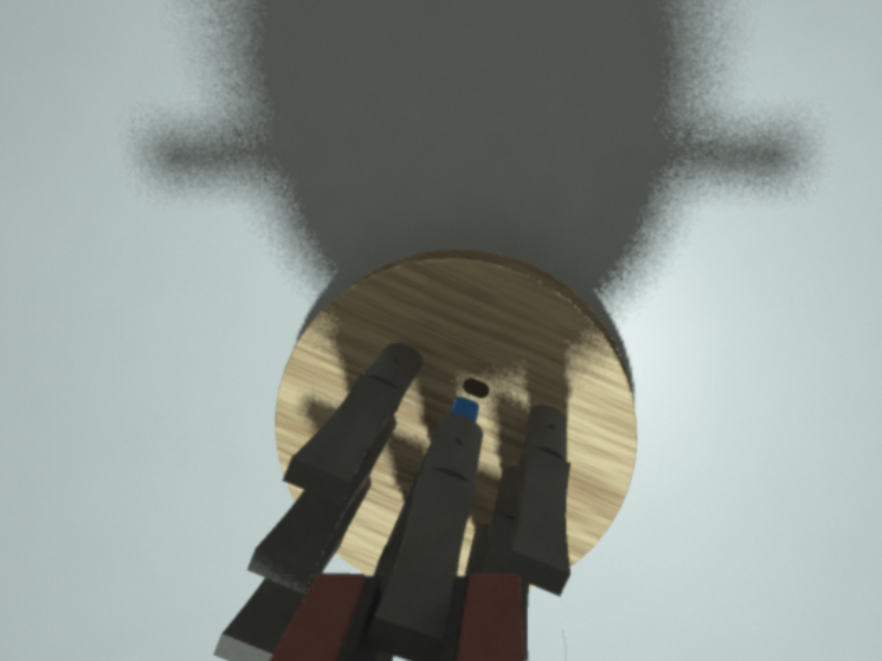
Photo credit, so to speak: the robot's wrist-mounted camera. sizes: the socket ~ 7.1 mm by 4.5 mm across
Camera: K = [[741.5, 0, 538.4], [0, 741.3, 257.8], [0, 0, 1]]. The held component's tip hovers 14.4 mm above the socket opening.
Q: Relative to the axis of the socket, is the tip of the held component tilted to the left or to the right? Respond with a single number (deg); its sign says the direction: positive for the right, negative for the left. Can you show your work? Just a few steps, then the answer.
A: Tip at (466, 405)
50 mm back along its center line: (437, 521)
If it were straight, that would be at (425, 517)
The difference has a component of 12.7 px to the right
At about 5.9 px/mm, that's 12.7 / 5.9 = 2.2 mm
Its rear end leans asin(2.2 / 50) = 3° that way, so its tip points to the left
Answer: -3
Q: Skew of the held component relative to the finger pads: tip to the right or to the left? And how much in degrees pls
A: left, 1°
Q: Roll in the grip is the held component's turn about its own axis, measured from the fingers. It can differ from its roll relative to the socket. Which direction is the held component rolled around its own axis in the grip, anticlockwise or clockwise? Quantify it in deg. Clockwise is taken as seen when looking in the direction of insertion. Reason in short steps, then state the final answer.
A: Across its tip, its midline runs from (454, 400) to (478, 409)
Square in the fingers, that would run from (453, 405) to (479, 405)
So it's rolled about 23° clockwise
Answer: clockwise, 23°
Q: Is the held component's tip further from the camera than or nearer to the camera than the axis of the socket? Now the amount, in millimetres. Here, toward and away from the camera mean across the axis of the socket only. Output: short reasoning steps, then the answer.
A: Tip at (466, 405), socket at (476, 388)
Gap along the axis ≈ 14.4 mm
Pushed straight in, it lands at (474, 383)
Its miss has a component of 3.5 px nearer to the camera
Scale that way ≈ 3.71 px/mm
Offset = 3.5 / 3.71 = 0.9 mm
Answer: nearer, 0.9 mm
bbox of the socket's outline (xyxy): [462, 377, 489, 398]
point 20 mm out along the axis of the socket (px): (465, 419)
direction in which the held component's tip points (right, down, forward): [0.00, -0.20, 0.98]
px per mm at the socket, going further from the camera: 3.7
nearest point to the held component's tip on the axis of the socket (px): (468, 409)
